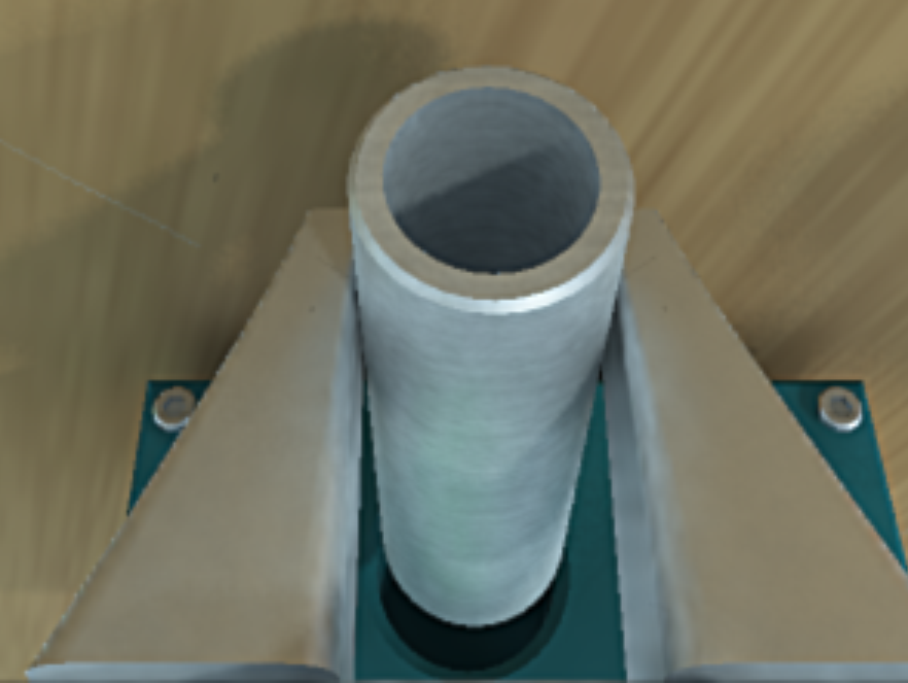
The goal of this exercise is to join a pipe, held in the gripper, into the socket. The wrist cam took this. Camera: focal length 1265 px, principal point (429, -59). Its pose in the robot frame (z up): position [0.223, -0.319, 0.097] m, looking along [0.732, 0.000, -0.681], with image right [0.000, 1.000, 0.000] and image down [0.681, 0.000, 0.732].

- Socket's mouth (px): (466, 567)
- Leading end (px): (472, 526)
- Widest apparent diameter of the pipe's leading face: 190 px
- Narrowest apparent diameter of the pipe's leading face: 180 px
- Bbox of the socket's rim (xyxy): [377, 476, 555, 666]
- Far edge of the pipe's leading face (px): (479, 436)
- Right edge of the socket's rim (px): (555, 576)
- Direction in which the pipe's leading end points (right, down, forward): [0.01, 0.68, 0.73]
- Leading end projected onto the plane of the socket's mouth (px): (471, 550)
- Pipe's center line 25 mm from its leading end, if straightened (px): (478, 457)
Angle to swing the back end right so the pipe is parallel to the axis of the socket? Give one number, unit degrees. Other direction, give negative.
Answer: 0.4
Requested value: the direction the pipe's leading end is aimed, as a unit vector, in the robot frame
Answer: [1.00, 0.01, 0.00]
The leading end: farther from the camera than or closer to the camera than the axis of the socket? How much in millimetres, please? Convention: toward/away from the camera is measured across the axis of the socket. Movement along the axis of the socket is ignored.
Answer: 2.4 mm farther
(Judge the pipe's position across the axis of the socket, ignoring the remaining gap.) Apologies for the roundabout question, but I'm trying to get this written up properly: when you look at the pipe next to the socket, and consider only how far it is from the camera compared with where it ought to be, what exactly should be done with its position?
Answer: Move it closer to the camera
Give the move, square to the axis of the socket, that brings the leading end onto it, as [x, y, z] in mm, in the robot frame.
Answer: [0.0, -0.8, 2.3]
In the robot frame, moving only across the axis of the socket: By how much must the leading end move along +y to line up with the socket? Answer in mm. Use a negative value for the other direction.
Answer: -0.8
